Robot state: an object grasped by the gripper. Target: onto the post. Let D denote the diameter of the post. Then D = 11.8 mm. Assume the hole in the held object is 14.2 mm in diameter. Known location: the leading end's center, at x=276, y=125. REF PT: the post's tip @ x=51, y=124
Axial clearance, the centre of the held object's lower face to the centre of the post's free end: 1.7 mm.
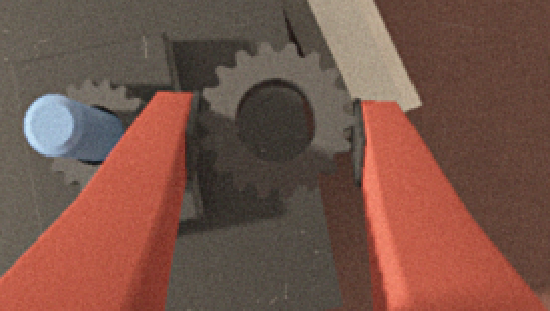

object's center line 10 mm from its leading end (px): x=276, y=121
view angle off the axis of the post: 15°
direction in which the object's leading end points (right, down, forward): [-0.01, 0.10, 0.99]
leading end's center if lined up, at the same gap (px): x=49, y=124
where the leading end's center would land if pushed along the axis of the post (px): x=276, y=125
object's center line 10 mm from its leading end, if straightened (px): x=276, y=121

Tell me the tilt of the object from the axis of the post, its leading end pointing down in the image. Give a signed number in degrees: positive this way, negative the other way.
0
